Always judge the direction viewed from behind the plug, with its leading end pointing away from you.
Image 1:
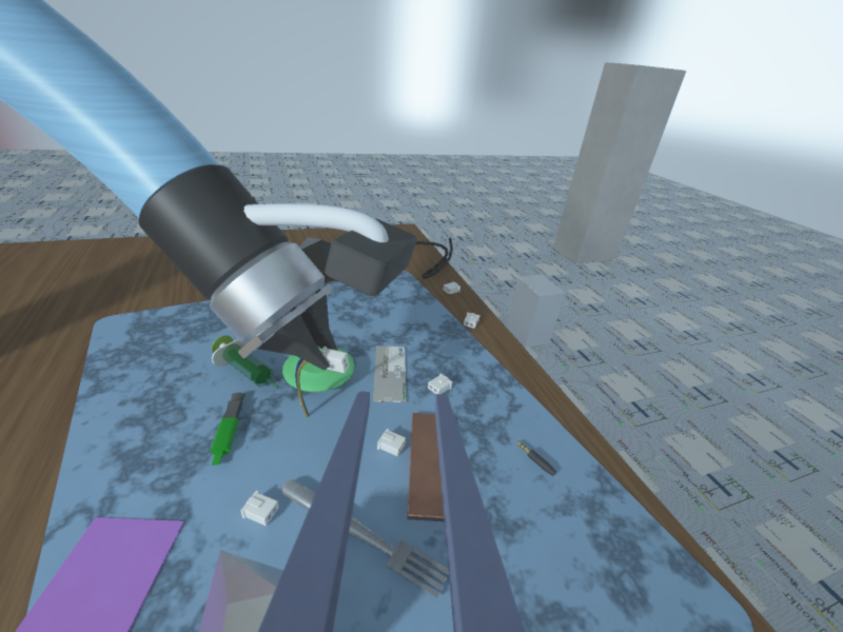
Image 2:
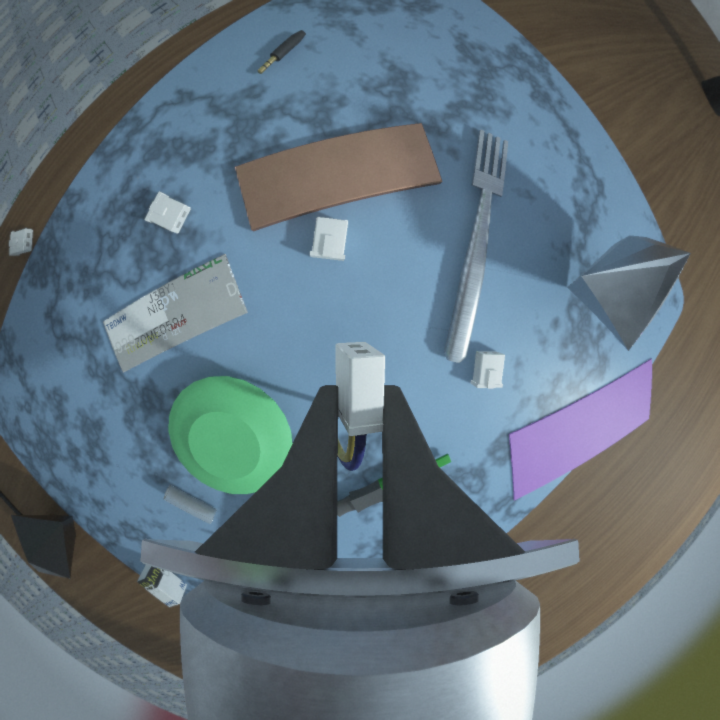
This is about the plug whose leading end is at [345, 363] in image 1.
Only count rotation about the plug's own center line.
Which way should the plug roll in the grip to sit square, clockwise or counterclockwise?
counterclockwise
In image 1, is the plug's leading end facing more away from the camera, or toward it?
toward
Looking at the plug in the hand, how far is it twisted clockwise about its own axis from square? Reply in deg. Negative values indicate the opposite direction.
+17
